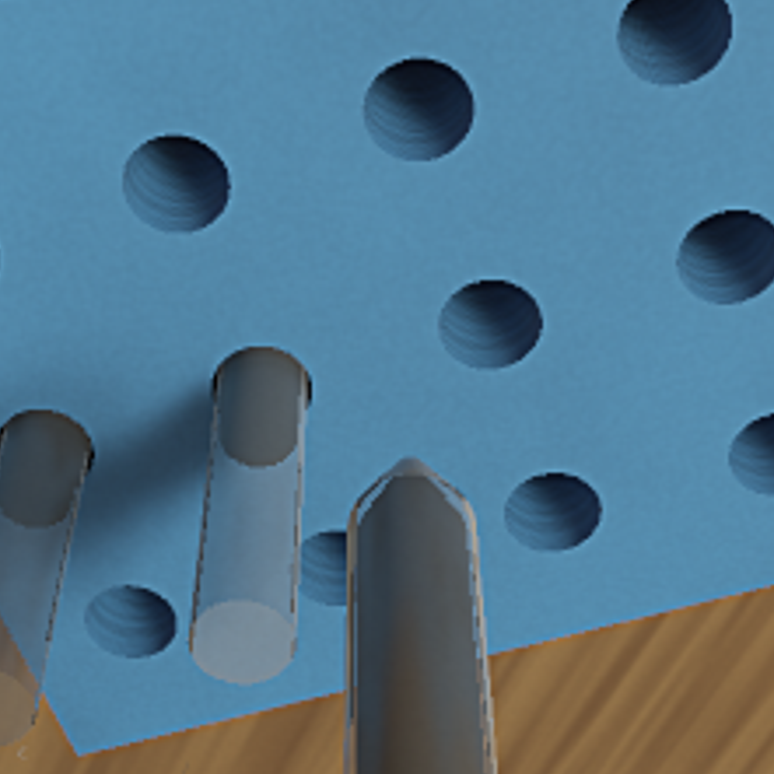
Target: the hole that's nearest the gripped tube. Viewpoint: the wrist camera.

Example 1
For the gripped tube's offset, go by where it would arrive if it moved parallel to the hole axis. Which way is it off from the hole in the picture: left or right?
Left
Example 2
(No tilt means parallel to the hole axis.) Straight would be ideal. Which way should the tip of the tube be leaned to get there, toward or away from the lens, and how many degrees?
Toward the lens, 3°
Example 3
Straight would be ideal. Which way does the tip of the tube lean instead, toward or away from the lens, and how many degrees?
Away from the lens, 3°
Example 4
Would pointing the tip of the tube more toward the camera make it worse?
No
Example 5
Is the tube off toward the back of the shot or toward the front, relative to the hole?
Toward the back
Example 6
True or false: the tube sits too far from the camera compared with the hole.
True
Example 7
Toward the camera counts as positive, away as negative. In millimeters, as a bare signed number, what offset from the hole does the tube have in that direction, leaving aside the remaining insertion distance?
-6.1
